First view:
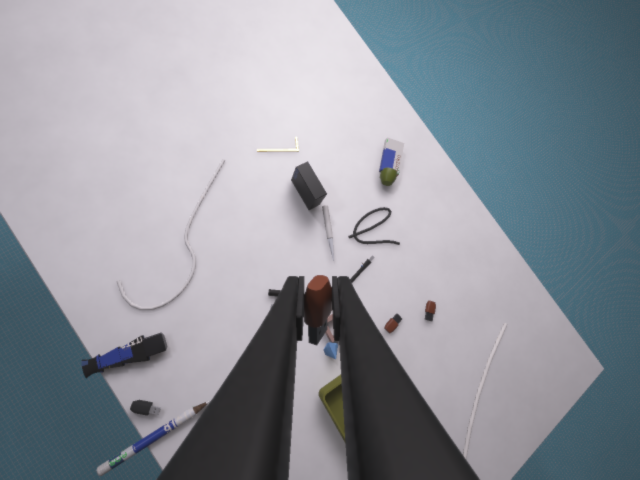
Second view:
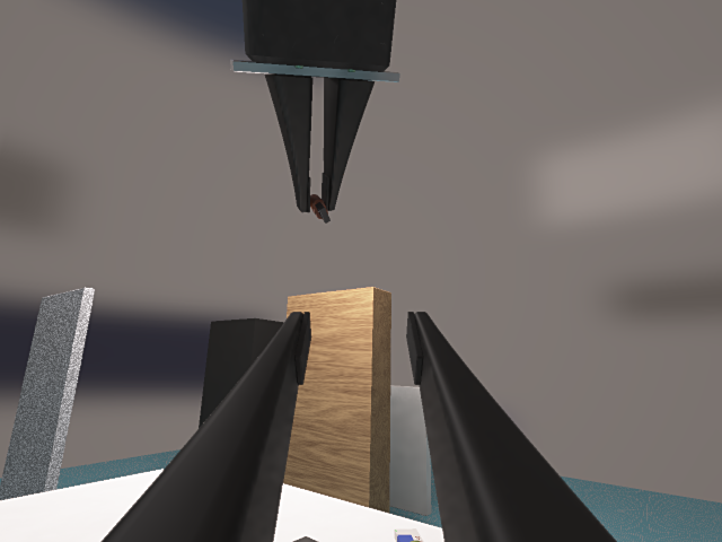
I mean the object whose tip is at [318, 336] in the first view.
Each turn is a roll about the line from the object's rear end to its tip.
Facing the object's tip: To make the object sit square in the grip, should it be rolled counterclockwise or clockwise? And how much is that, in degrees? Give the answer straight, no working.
Clockwise, 26 degrees

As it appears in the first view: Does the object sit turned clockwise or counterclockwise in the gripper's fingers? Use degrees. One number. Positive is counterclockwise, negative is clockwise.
-26
